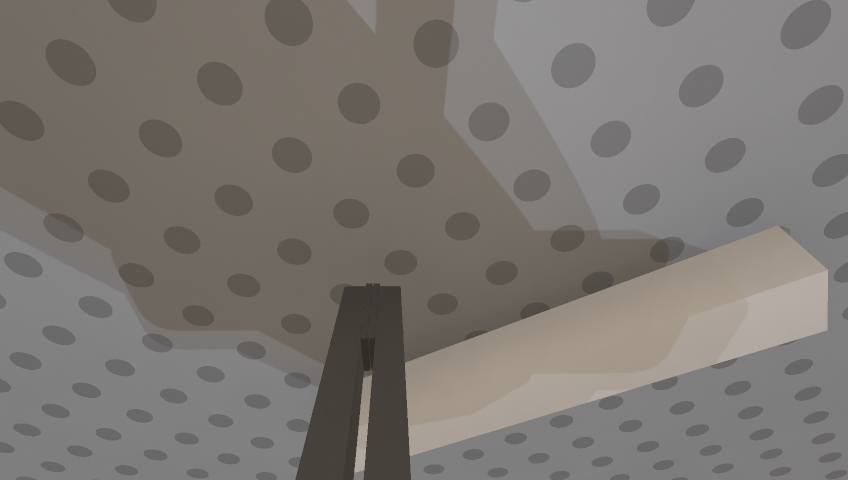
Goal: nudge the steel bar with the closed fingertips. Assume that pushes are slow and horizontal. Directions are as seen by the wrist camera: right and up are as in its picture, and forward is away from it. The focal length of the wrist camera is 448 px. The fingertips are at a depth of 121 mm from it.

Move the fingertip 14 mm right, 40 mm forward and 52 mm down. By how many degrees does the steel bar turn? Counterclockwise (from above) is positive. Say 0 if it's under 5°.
20

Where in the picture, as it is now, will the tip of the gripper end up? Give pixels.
(426, 430)

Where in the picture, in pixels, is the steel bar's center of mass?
(535, 366)

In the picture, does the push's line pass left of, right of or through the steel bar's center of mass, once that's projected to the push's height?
Left of it

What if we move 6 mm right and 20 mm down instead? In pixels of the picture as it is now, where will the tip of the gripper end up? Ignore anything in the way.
(397, 373)

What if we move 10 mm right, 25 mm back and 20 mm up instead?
(407, 222)

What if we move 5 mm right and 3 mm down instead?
(393, 312)

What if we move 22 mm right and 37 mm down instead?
(457, 437)

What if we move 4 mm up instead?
(374, 286)
